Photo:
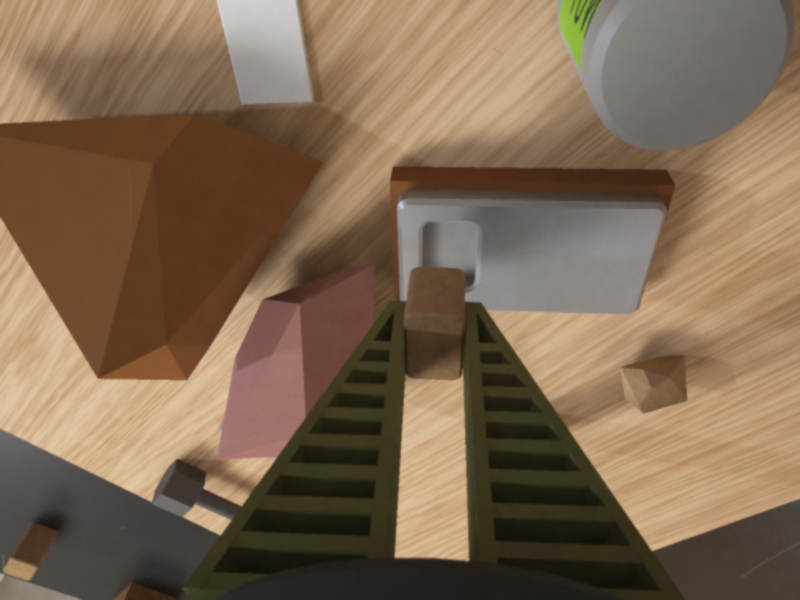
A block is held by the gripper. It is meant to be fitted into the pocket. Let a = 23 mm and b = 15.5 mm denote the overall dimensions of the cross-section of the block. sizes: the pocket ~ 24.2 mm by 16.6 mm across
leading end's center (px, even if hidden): (436, 299)
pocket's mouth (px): (449, 258)
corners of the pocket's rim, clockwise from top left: (422, 223), (479, 225), (474, 290), (422, 288)
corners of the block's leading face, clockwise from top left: (412, 267), (462, 268), (459, 328), (413, 327)
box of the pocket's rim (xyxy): [422, 223, 479, 290]
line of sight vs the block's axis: 36.4 degrees
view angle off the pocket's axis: 35.1 degrees
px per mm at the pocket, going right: 3.3
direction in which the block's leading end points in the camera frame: [0.08, -0.59, 0.80]
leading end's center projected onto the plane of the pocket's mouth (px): (438, 266)
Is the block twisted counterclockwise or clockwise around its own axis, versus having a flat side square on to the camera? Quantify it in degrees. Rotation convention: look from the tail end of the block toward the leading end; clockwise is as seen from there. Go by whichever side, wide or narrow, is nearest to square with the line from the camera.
1.9 degrees counterclockwise
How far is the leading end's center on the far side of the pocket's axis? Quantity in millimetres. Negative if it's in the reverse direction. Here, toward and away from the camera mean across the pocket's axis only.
3.4
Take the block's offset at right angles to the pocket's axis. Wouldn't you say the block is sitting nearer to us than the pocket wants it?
No
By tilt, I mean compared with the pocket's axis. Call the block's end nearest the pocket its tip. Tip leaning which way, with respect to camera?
Away from the camera.
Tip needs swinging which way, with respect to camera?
Toward the camera.
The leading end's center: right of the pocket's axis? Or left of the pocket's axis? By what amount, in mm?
3.3 mm left
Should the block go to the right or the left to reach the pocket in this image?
The right
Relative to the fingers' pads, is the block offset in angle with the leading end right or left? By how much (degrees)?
1.6 degrees right
